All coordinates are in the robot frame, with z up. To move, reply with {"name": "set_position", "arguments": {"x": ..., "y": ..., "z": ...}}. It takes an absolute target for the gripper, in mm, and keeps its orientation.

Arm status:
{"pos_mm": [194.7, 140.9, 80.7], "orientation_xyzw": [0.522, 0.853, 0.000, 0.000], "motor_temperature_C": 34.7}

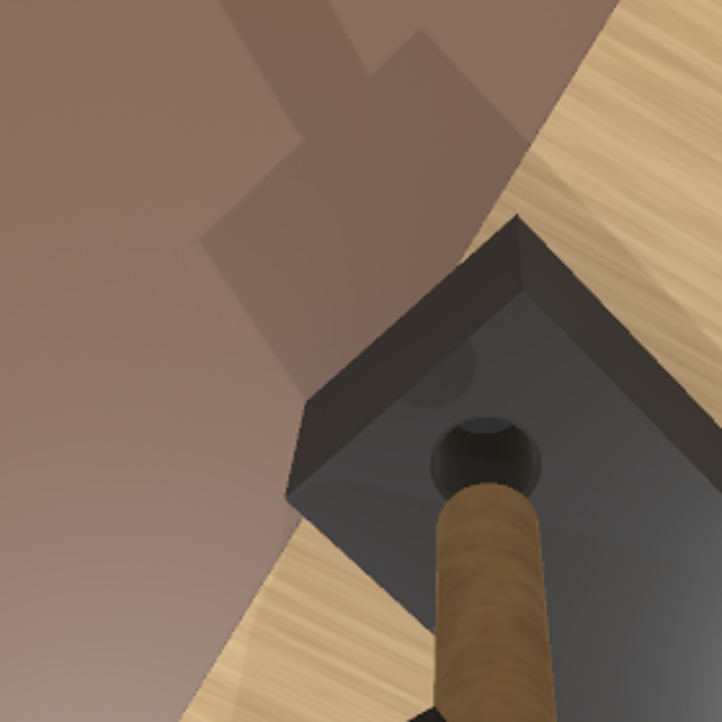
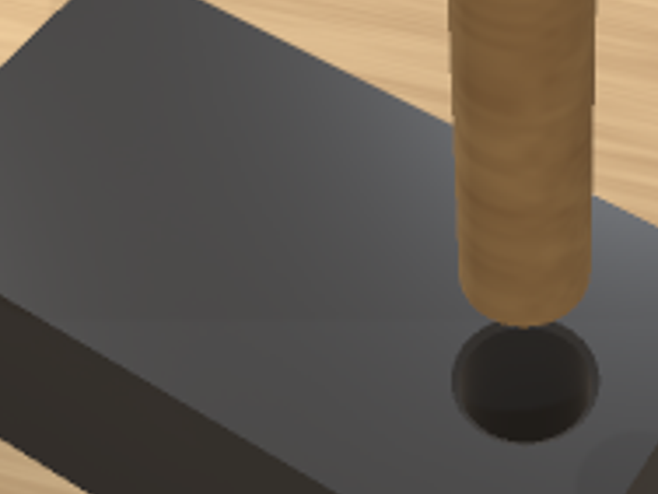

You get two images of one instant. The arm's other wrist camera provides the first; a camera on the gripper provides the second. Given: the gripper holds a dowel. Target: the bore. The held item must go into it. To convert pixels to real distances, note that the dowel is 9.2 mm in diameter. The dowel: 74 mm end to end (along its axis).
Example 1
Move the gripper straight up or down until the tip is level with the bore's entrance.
{"name": "set_position", "arguments": {"x": 194.7, "y": 140.9, "z": 68.5}}
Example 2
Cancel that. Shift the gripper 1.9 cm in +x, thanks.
{"name": "set_position", "arguments": {"x": 213.7, "y": 140.9, "z": 80.7}}
